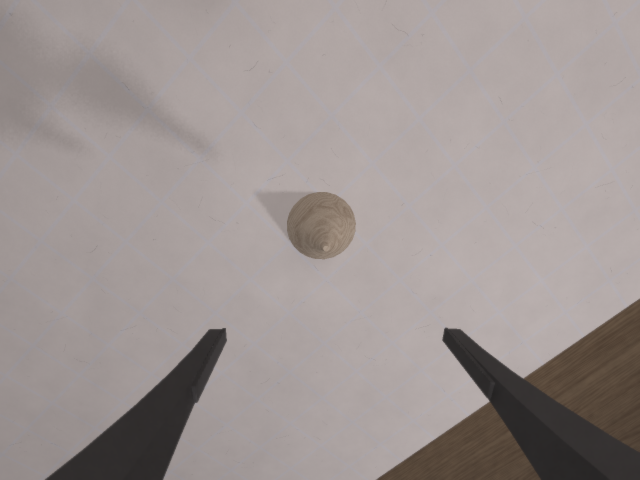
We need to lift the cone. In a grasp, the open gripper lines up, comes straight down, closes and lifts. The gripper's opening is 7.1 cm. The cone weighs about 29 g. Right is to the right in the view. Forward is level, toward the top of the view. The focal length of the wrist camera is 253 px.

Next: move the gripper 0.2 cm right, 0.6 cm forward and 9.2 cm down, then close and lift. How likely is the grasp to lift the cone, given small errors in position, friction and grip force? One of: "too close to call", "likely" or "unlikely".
likely

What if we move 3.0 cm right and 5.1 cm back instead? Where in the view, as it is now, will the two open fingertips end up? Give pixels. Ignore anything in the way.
[320, 448] and [500, 443]

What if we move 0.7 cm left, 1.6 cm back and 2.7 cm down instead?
[233, 326] and [393, 326]
